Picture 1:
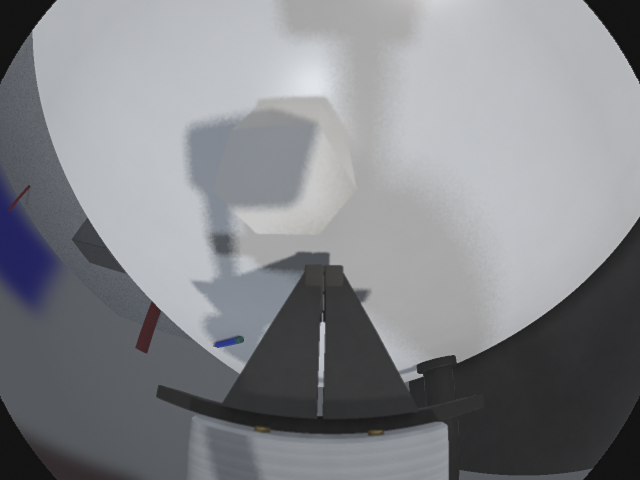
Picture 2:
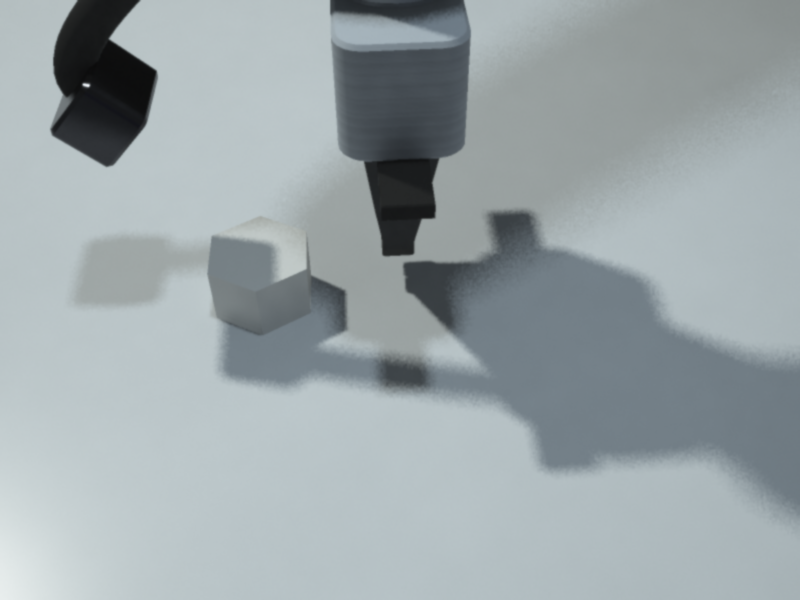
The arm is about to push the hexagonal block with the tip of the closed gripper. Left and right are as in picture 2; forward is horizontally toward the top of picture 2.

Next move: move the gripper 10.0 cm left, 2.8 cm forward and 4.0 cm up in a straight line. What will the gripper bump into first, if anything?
Nothing
